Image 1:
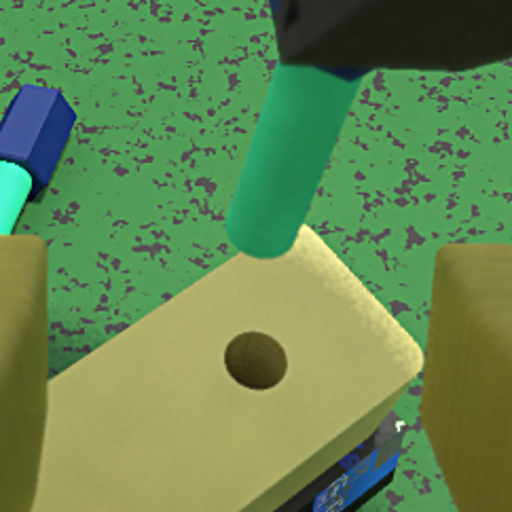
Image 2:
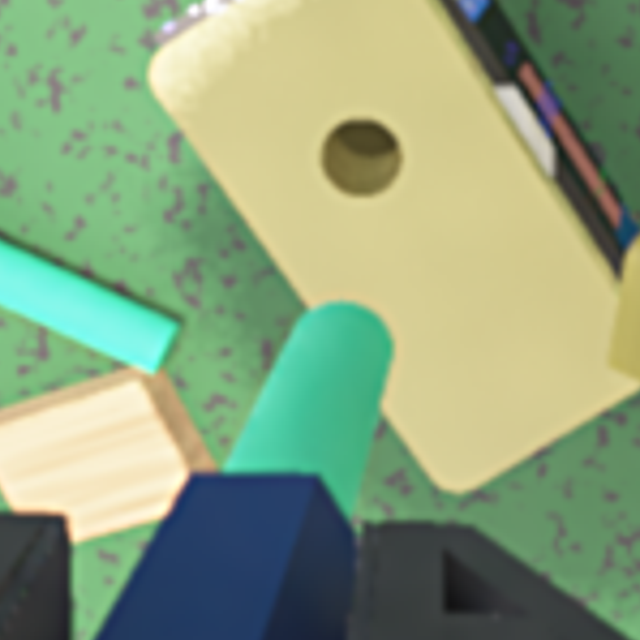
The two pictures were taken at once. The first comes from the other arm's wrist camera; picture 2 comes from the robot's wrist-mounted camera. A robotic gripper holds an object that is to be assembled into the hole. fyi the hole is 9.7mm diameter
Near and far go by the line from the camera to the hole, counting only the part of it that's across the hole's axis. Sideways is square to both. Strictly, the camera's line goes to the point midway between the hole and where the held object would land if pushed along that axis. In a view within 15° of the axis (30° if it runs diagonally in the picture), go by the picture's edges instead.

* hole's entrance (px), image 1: (255, 360)
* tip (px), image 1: (261, 228)
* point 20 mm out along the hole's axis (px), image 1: (286, 299)
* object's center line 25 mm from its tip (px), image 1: (307, 101)
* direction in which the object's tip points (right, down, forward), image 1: [-0.13, 0.53, 0.84]
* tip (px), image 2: (343, 348)
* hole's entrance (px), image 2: (361, 158)
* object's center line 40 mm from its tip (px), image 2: (249, 595)
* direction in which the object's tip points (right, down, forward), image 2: [0.02, -0.25, 0.97]
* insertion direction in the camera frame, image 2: [-0.04, -0.25, 0.97]
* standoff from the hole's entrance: 41 mm
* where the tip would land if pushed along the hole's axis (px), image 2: (366, 227)
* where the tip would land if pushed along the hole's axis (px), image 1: (201, 365)
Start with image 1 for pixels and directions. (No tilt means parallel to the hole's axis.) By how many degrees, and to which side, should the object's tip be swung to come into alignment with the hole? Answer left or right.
2 degrees, left
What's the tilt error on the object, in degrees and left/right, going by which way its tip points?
2° right
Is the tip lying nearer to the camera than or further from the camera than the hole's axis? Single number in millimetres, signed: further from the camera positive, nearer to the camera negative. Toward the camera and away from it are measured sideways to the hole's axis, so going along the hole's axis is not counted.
-5
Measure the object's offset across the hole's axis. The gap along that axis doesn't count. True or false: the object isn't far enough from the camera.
True
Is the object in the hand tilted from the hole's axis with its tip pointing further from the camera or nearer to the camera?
nearer
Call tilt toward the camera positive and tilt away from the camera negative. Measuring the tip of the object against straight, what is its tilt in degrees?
+3°
